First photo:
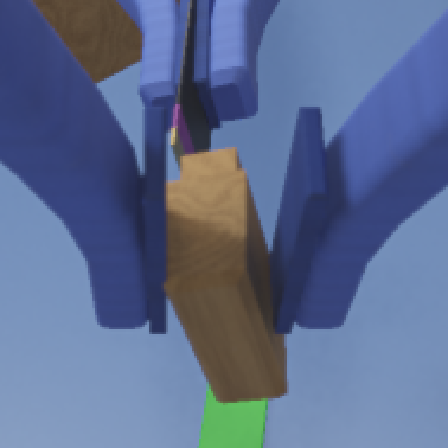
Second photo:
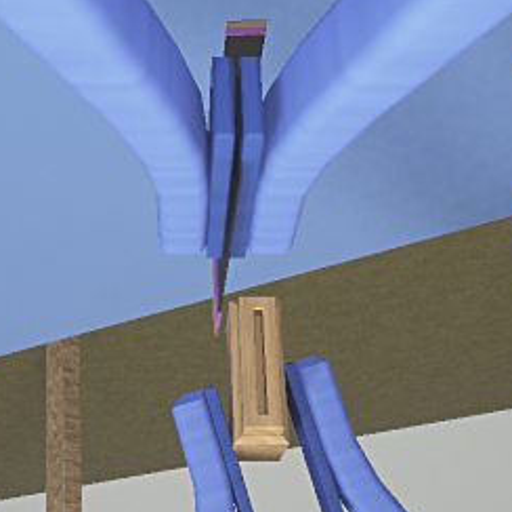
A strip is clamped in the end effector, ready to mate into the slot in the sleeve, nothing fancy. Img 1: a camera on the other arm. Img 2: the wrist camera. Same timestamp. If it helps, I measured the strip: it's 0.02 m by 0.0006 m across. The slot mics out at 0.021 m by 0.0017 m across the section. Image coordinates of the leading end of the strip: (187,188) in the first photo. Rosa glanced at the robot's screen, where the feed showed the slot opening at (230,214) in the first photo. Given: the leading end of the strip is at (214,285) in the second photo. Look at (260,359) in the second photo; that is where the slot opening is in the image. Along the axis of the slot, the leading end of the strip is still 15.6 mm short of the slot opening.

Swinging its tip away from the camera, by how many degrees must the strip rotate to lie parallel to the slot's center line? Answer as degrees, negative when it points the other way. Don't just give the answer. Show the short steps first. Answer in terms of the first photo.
Tip at (187,188)
20 mm back along its center line: (196,112)
If it were straight, that would be at (191,108)
The difference has a component of 3.6 px further from the camera
At about 4.24 px/mm, that's 3.6 / 4.24 = 0.8 mm
Its back end leans asin(0.8 / 20) = 2° that way, so its tip points nearer to the camera
=> 2
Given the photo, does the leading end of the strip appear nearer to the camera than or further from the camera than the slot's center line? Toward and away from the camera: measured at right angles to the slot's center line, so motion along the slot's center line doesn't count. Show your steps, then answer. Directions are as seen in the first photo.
The first photo: tip at (187,188), slot at (230,214)
The second photo: tip at (214,285), slot at (260,359)
Let g be the gap along the axis, d the offset away from the first photo's camera, and s the offset to the right in the first photo
s ≈ -6.8 mm
In the first photo it looks 4.3 mm out along the axis: 0.74 g - 0.67 d - 0.02 s = 4.3
In the second photo it looks 10.4 mm out along the axis: 0.32 g + 0.8 d + 0.51 s = 10.4
Solving: g = 15.7 mm, d = 11.1 mm
=> further
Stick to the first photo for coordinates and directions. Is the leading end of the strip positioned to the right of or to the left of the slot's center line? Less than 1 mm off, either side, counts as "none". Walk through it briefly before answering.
Tip at (187,188), slot at (230,214)
Gap along the axis ≈ 15.6 mm
Pushed straight in, it lands at (184,260)
Its miss has a component of 44.4 px to the left
Scale that way ≈ 6.54 px/mm
Offset = 44.4 / 6.54 = 6.8 mm
=> left
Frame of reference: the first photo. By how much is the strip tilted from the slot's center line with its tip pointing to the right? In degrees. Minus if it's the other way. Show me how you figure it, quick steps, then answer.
Tip at (187,188)
20 mm back along its center line: (196,112)
If it were straight, that would be at (191,108)
The difference has a component of 4.4 px to the right
At about 5.5 px/mm, that's 4.4 / 5.5 = 0.8 mm
Its back end leans asin(0.8 / 20) = 2° that way, so its tip points to the left
=> -2
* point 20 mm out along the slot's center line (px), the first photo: (231,121)
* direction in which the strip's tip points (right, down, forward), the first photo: [-0.09, 0.79, -0.61]
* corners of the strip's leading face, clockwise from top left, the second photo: (211,238), (214,238), (217,335), (213,335)
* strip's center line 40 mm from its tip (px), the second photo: (232,154)
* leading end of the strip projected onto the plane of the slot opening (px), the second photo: (211,316)
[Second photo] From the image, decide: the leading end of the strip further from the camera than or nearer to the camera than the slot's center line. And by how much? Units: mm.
further, 6.9 mm
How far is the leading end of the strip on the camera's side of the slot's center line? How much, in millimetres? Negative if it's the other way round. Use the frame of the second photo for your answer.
-6.9
